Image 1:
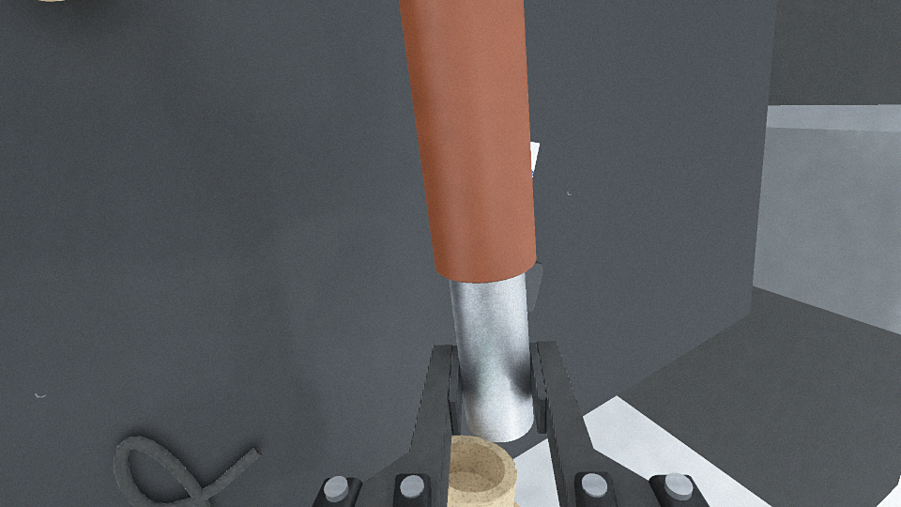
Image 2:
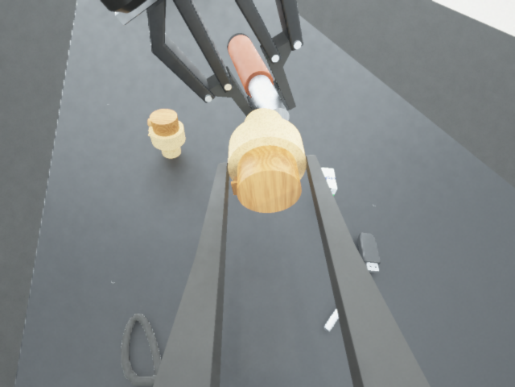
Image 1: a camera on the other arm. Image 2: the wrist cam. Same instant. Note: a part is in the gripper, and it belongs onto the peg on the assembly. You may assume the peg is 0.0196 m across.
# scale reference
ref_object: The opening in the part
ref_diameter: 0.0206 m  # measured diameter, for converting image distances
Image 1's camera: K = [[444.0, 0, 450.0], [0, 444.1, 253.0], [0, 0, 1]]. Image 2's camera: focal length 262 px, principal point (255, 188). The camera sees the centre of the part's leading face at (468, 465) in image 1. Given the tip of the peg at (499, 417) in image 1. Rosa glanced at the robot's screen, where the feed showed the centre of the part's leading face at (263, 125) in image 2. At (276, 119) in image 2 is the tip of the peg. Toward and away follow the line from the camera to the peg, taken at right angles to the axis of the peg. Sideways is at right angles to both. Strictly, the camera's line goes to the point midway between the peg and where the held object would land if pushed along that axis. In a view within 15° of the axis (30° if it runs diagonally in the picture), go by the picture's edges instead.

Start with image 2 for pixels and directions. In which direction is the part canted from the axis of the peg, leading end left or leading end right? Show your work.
Leading end at (263, 125)
50 mm back along its center line: (267, 176)
If it were straight, that would be at (286, 176)
The difference has a component of 16.3 px left
At about 1.73 px/mm, that's 16.3 / 1.73 = 9.4 mm
Its rear end leans asin(9.4 / 50) = 11° that way, so its leading end points right
Final answer: Right

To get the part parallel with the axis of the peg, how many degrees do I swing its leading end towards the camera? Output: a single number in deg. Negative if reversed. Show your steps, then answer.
Leading end at (263, 125)
50 mm back along its center line: (267, 176)
If it were straight, that would be at (286, 176)
The difference has a component of 7.0 px towards the camera
At about 1.08 px/mm, that's 7.0 / 1.08 = 6.5 mm
Its rear end leans asin(6.5 / 50) = 7° that way, so its leading end points away from the camera
Final answer: 7

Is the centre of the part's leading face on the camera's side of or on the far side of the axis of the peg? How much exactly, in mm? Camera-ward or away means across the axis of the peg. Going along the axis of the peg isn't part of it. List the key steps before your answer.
Image 2: leading end at (263, 125), peg at (276, 119)
Image 1: leading end at (468, 465), peg at (499, 417)
Let g be the gap along the axis, d the offset away from image 2's camera, and s the offset to the right in image 2
s ≈ -10.2 mm
In image 2 it looks -1.1 mm out along the axis: 0.65 g + 0.76 d + 0.03 s = -1.1
In image 1 it looks 12.2 mm out along the axis: 0.75 g - 0.66 d - 0.02 s = 12.2
Solving: g = 8.6 mm, d = -8.4 mm
Final answer: 8.4 mm to the camera's side

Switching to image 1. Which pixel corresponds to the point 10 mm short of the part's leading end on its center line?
(465, 494)

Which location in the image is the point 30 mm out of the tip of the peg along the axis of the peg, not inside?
(506, 492)

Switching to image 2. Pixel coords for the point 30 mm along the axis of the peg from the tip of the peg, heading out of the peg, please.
(290, 146)

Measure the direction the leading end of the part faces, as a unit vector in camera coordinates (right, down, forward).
[-0.03, -0.74, 0.67]

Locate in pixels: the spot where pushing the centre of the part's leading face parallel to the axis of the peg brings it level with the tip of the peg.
(260, 118)

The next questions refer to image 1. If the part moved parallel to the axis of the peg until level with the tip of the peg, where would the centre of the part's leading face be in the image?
(465, 441)
